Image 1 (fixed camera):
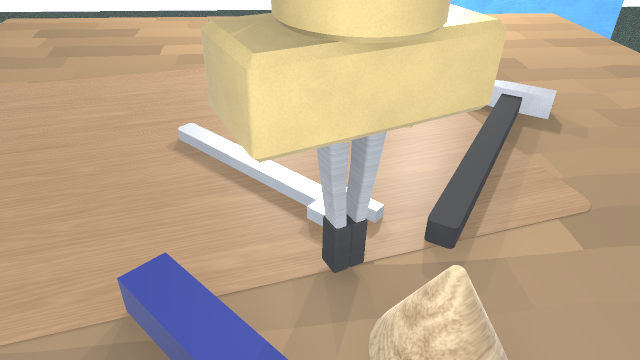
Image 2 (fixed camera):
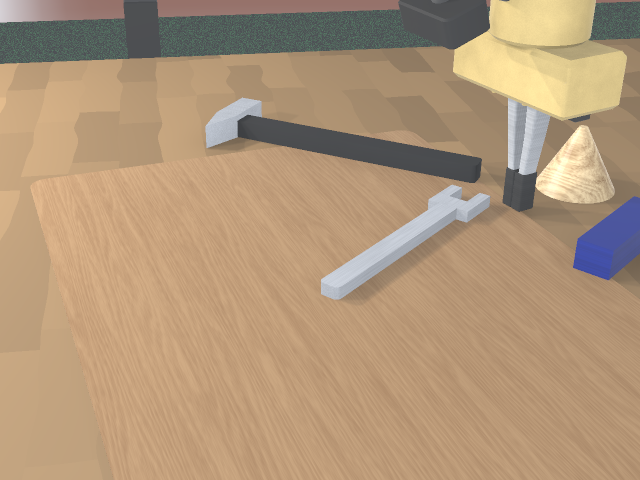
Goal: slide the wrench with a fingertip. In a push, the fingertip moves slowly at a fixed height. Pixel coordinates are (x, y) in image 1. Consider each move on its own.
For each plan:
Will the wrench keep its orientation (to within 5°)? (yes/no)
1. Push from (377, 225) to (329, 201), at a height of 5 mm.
yes
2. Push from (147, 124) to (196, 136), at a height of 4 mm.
yes
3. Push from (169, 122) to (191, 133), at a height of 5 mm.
yes
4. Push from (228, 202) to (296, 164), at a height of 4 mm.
no
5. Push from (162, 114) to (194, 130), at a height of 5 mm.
yes
